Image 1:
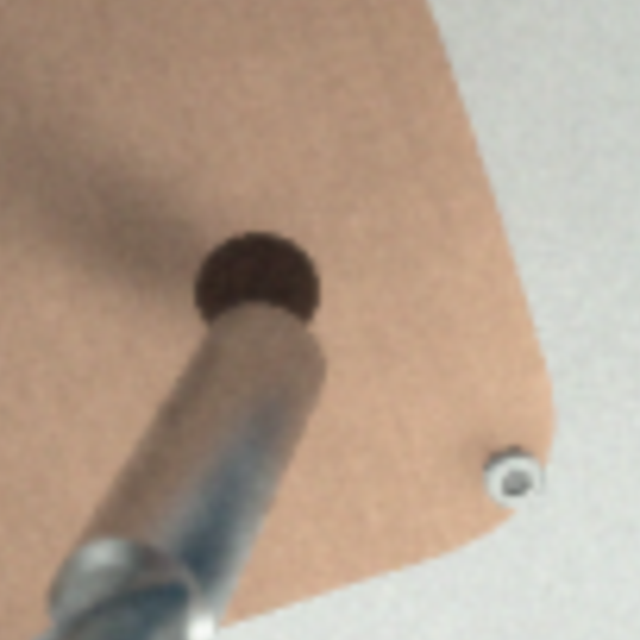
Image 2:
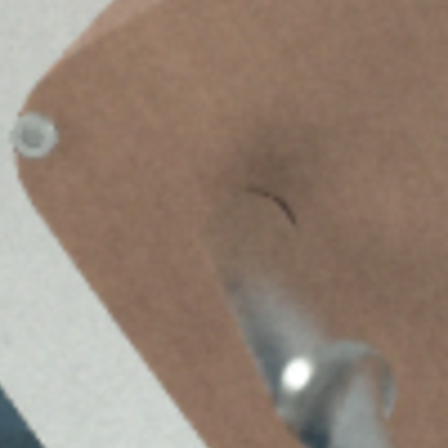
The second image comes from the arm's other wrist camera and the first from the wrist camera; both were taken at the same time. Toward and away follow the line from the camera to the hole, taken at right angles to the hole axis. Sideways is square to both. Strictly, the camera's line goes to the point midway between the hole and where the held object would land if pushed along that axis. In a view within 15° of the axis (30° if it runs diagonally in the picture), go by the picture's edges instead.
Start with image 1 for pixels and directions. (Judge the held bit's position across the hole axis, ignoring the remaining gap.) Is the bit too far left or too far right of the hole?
left
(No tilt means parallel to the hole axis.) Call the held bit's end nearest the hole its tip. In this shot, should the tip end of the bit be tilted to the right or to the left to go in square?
It should be tilted to the left.
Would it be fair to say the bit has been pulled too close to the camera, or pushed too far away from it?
pushed
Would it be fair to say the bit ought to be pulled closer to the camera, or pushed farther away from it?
pulled
